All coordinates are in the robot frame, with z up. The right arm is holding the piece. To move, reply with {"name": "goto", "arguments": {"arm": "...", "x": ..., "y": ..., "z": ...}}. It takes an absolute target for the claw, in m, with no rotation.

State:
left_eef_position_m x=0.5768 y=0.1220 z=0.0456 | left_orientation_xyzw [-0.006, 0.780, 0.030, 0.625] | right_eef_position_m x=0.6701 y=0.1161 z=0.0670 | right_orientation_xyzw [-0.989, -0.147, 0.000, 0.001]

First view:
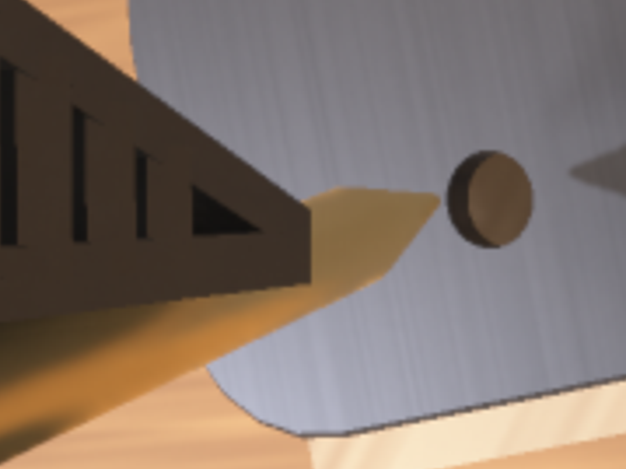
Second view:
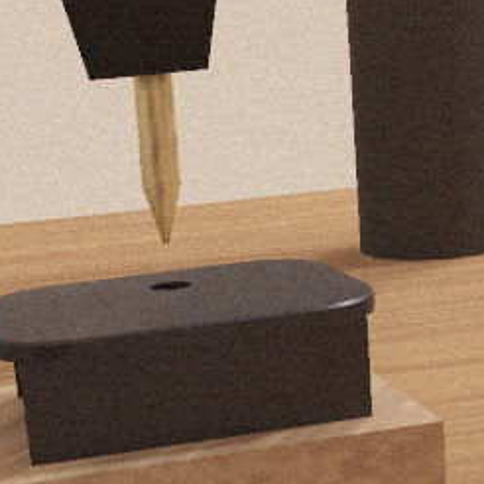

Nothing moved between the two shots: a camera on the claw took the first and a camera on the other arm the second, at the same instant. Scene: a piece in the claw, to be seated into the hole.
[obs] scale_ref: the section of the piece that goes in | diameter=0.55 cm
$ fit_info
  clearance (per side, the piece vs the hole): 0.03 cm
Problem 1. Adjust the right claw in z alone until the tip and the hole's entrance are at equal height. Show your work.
Now at x=0.6701 y=0.1161 z=0.0670
Move by x=0.0000 y=0.0000 z=-0.0061
x: 0.6701 + 0.0000 = 0.6701
y: 0.1161 + 0.0000 = 0.1161
z: 0.0670 - 0.0061 = 0.0609
Answer: {"name": "goto", "arguments": {"arm": "right", "x": 0.6701, "y": 0.1161, "z": 0.0609}}

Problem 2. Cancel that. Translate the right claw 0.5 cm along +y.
{"name": "goto", "arguments": {"arm": "right", "x": 0.6701, "y": 0.1211, "z": 0.0670}}
